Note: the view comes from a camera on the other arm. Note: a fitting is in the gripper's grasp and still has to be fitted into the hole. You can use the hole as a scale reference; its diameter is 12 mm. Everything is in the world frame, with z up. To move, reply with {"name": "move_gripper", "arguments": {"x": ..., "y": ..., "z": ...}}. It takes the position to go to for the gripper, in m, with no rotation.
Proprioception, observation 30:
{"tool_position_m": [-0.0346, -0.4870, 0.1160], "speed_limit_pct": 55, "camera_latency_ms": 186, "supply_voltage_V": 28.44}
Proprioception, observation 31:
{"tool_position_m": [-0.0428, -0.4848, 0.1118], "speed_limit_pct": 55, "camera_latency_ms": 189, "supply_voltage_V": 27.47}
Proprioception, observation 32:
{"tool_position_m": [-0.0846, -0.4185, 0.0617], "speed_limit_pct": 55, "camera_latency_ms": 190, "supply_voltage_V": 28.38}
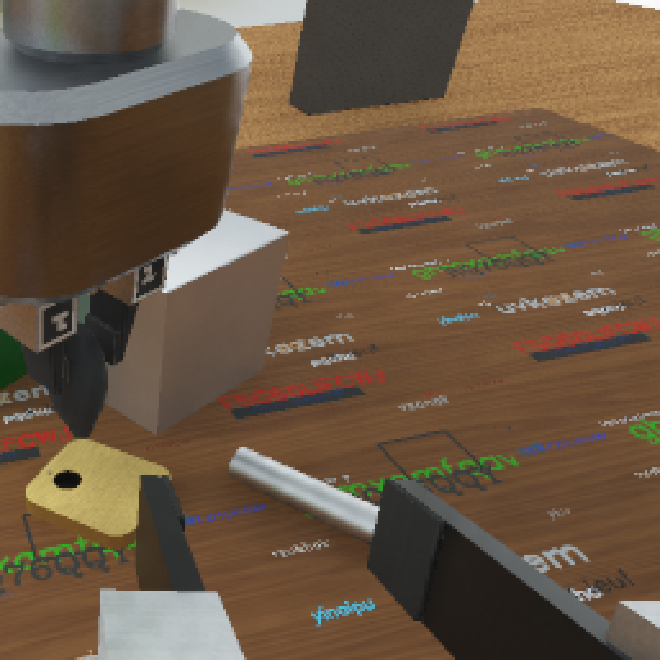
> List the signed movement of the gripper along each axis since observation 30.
[-0.0500, 0.0685, -0.0543]
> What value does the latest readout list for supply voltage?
28.38 V
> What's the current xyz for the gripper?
[-0.0846, -0.4185, 0.0617]
